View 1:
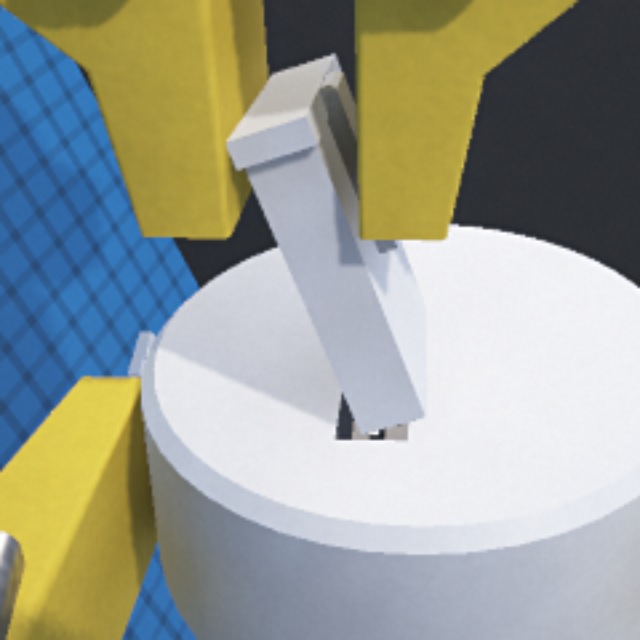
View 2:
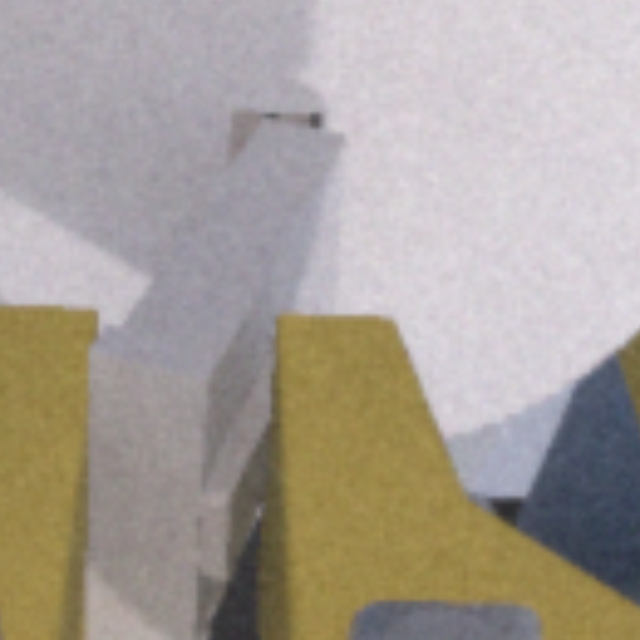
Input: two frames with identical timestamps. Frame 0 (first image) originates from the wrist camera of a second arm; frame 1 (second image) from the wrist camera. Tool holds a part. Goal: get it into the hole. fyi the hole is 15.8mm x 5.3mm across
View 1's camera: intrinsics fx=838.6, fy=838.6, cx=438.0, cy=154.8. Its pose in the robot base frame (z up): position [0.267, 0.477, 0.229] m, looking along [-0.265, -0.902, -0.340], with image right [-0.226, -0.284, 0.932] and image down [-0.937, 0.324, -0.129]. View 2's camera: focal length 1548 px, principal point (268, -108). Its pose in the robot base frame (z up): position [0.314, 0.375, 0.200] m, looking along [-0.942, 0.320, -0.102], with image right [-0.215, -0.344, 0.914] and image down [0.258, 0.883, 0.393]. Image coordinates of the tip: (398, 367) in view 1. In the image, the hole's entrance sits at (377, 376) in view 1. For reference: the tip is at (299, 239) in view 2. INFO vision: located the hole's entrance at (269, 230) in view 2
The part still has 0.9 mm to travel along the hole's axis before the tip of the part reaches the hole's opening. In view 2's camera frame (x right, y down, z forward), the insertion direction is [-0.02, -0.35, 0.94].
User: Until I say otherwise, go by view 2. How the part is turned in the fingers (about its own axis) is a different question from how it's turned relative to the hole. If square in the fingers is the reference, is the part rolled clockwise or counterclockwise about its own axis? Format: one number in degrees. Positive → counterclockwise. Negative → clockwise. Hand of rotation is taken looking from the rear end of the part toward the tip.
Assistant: 0

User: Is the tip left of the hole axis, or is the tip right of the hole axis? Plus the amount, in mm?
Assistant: Right, 2 mm

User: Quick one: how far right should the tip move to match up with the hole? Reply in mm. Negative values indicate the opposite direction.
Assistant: -2

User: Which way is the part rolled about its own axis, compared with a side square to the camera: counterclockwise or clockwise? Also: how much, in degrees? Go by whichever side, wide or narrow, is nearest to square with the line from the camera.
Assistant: Counterclockwise, 21°

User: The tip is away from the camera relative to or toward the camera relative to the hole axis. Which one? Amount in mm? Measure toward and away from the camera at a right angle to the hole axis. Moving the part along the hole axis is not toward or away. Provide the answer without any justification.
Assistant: 0 mm

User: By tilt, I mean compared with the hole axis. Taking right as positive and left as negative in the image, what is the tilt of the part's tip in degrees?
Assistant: 19°

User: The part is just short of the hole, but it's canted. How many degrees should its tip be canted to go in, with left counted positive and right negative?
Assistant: +19°

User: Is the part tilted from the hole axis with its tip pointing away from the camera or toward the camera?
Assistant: Away

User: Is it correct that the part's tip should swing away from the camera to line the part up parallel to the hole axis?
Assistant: No

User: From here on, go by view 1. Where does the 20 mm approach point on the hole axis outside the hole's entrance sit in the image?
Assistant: (375, 147)

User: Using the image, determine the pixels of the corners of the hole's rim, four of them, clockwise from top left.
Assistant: (353, 324), (411, 325), (407, 440), (334, 440)

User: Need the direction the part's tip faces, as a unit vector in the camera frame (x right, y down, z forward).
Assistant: [0.31, 0.89, 0.33]

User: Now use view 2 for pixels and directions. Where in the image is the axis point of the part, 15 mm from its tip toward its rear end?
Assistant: (214, 392)

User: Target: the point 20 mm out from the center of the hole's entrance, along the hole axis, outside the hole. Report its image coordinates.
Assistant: (280, 462)

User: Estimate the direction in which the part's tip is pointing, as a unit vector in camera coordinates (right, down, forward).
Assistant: [0.31, -0.32, 0.90]

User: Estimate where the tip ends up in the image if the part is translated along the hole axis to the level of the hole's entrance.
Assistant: (299, 231)

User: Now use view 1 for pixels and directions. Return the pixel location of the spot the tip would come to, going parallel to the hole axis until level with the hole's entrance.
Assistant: (398, 376)

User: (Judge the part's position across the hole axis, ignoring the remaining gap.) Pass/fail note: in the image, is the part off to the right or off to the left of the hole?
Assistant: Off to the right
